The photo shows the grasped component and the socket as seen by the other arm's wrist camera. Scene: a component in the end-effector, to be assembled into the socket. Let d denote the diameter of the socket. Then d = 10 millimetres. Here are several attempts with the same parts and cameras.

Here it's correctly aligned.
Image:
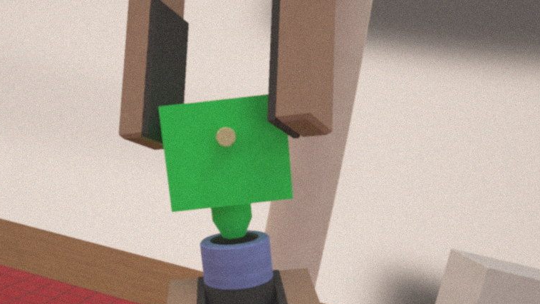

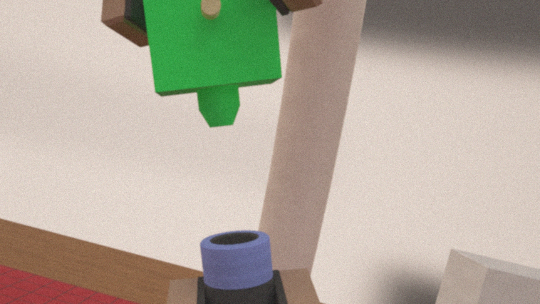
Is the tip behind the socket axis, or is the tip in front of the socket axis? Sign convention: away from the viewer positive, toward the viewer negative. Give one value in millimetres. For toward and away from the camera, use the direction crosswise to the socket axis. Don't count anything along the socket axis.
-0.4

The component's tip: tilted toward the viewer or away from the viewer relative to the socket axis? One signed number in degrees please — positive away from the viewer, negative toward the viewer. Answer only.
0

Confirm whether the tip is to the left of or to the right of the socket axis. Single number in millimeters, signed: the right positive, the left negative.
-0.2
